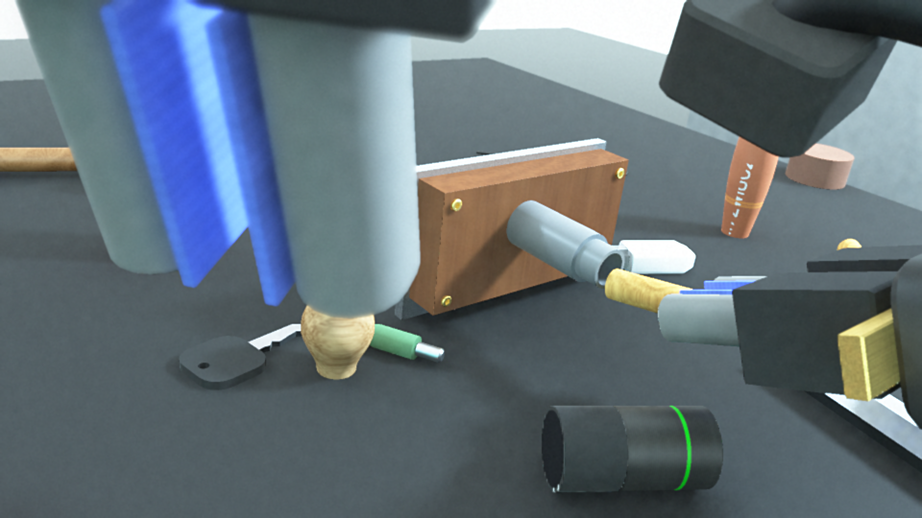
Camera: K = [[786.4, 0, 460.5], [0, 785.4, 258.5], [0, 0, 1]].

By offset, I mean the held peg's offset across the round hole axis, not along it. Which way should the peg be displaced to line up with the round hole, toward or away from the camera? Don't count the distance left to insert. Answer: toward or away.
toward
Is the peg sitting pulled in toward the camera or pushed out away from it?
Pushed out away from the camera, 2 mm.
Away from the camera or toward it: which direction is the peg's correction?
Toward the camera.
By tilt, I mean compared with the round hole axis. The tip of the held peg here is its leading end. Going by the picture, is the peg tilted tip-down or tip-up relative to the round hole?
tip-down
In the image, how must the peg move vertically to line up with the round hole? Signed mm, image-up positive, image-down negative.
+4 mm
